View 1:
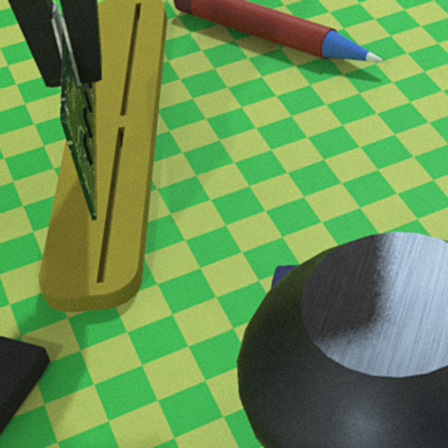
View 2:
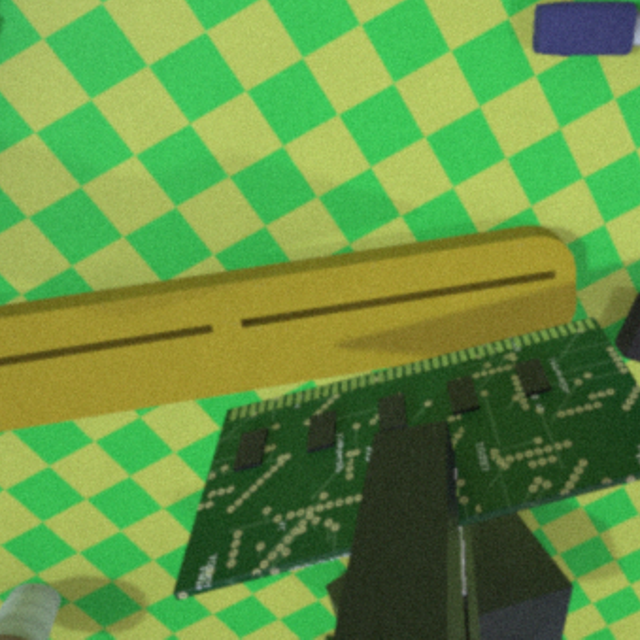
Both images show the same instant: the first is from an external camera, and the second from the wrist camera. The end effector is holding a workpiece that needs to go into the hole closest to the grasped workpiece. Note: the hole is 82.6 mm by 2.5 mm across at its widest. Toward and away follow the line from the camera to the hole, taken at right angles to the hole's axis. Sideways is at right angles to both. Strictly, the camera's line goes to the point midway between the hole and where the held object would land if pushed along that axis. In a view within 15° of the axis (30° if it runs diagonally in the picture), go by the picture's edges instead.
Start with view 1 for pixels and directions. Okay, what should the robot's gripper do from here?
Turn the workpiece 6° clockwise, as seen from its rear end. Then push it straight in.
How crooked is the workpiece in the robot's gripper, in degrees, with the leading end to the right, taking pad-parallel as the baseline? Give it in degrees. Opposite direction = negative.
+1
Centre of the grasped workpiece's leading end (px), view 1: (94, 140)
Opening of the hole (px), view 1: (111, 198)
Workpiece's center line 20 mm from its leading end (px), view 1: (80, 92)
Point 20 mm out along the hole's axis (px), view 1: (99, 156)
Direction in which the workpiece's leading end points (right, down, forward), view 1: [0.02, 0.72, 0.69]
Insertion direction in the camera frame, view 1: [0.01, 0.71, 0.70]
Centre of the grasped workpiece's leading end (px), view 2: (412, 365)
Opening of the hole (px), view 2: (401, 298)
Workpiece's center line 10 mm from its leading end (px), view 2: (416, 396)
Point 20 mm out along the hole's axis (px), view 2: (407, 344)
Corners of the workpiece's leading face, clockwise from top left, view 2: (235, 406), (585, 317), (586, 323), (238, 412)
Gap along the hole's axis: 27.5 mm
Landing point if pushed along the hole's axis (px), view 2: (402, 298)
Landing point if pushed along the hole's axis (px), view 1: (111, 199)
